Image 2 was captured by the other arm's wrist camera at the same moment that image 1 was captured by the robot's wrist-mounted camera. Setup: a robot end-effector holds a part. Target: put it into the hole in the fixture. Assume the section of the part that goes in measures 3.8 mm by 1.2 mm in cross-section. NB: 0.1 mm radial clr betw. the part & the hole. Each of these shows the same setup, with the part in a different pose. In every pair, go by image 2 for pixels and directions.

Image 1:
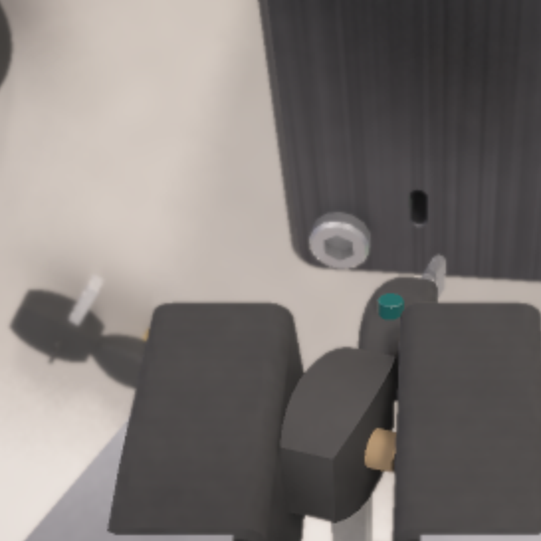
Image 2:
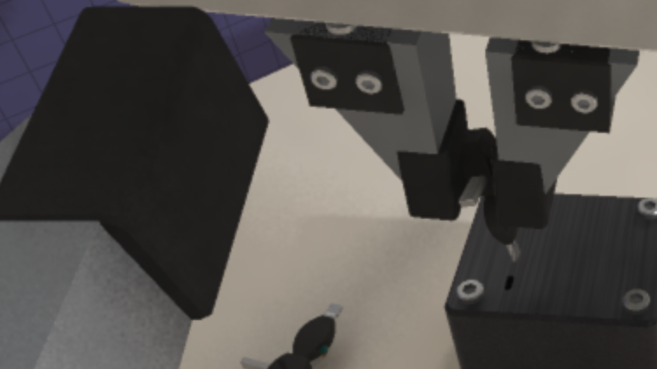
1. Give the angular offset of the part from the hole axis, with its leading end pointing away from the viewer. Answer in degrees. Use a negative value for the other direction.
-15
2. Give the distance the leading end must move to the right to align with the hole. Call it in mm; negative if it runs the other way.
-2.6
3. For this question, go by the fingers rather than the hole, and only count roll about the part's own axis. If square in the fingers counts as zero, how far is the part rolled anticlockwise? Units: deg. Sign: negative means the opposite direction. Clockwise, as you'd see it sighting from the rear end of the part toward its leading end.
-3
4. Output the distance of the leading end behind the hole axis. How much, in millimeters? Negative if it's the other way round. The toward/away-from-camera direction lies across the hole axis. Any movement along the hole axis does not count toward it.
-1.0
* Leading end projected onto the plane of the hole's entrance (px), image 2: (521, 283)

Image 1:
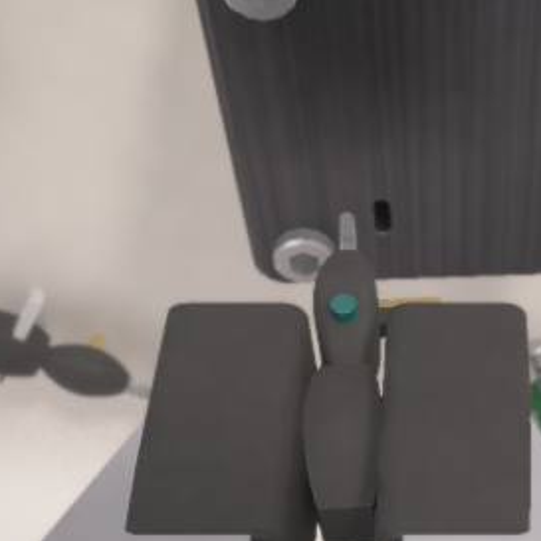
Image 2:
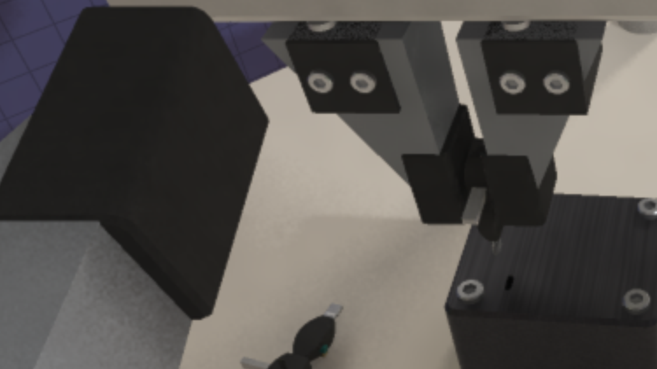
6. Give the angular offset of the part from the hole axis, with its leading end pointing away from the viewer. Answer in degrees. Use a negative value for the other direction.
1
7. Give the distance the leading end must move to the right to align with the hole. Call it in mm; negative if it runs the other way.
1.1
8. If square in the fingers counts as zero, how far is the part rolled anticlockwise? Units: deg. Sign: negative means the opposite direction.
0
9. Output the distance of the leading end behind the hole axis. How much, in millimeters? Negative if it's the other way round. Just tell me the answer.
5.1
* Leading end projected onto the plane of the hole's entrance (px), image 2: (501, 267)

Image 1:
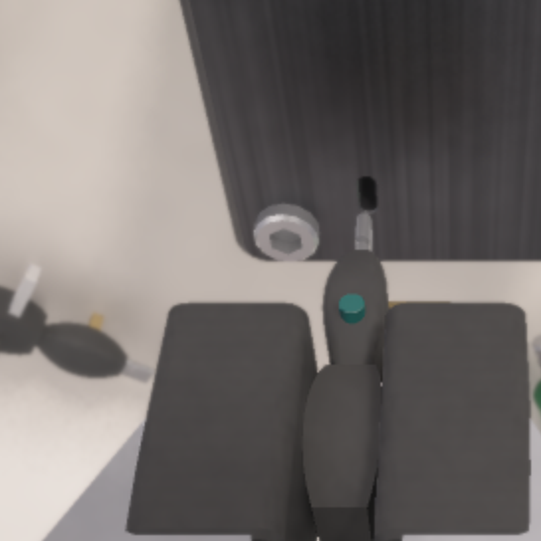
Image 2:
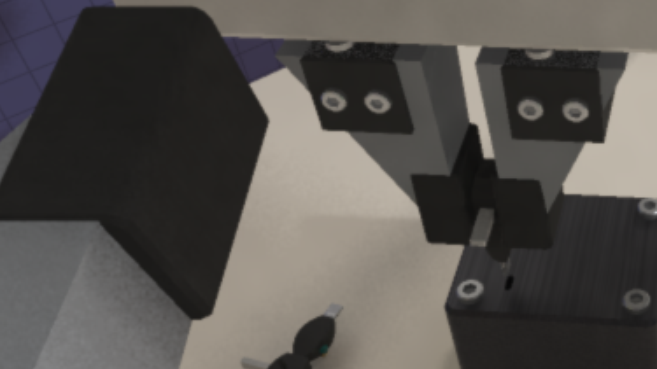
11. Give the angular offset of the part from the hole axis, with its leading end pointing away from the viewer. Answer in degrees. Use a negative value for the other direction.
0
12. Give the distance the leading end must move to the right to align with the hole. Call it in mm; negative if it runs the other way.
0.0
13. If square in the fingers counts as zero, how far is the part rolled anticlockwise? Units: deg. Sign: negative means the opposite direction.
0
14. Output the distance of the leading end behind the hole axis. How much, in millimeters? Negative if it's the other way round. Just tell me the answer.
0.0
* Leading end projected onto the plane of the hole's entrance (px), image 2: (509, 282)

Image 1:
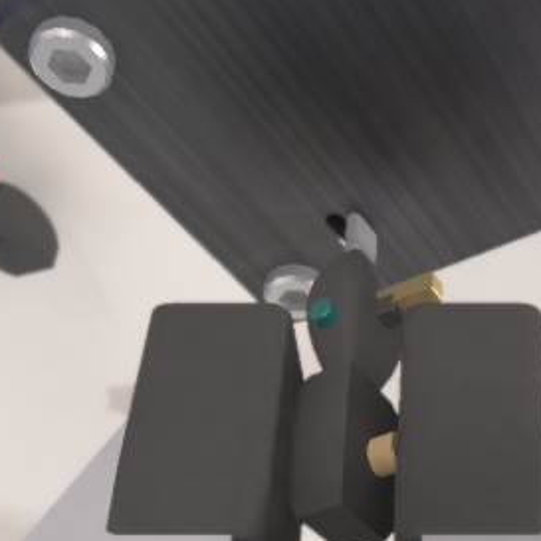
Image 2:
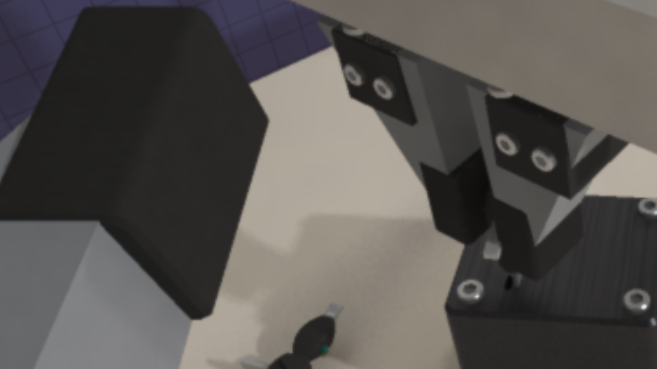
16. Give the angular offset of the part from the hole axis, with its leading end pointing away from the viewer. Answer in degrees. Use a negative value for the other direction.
0
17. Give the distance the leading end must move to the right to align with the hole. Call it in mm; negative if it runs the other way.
-2.0
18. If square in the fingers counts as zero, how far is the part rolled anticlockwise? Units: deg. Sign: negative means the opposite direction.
28
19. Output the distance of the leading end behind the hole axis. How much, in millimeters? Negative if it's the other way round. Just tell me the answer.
-0.7
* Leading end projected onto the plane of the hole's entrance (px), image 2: (518, 282)

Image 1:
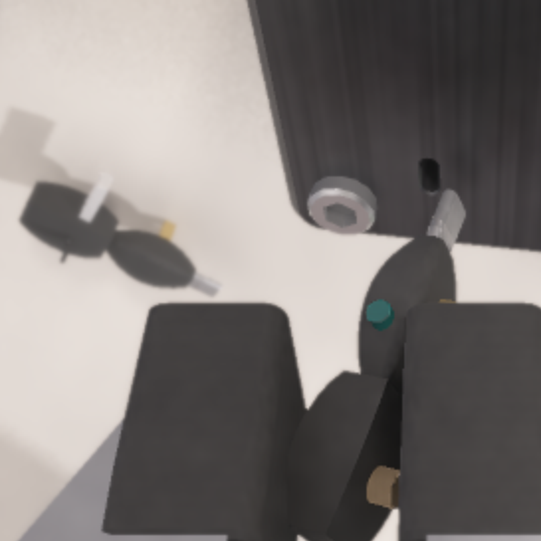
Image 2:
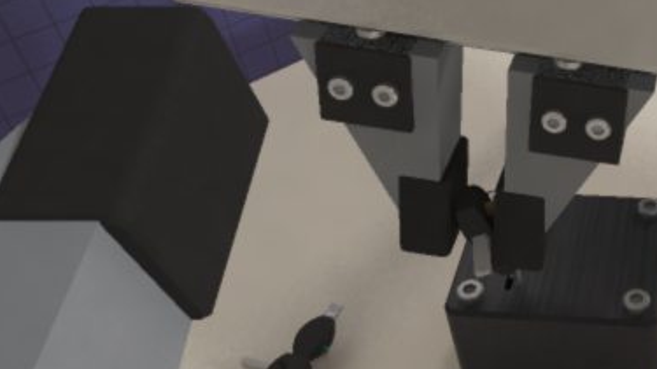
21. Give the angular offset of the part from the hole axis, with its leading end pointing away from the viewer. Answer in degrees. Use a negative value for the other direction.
5
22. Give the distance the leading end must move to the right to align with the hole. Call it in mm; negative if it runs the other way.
-2.2
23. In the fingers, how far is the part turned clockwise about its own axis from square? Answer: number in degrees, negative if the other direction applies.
-17
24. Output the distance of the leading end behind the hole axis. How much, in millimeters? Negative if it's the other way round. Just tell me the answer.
-1.3
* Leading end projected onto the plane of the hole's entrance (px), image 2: (519, 284)
